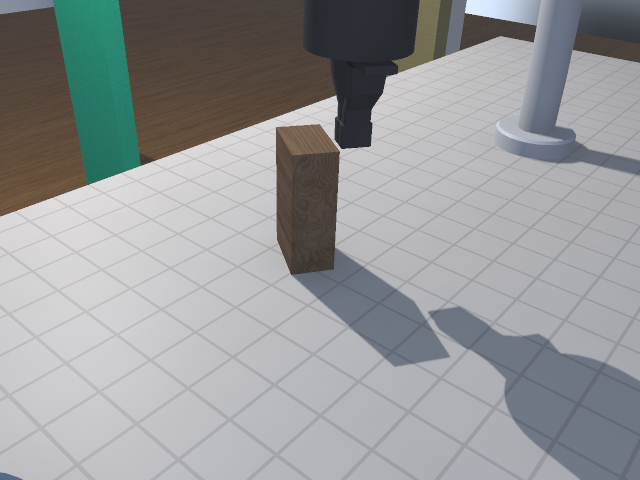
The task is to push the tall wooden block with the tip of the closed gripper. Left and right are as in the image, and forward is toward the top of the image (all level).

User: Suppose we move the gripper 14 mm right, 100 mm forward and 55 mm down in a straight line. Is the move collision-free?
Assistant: Yes.
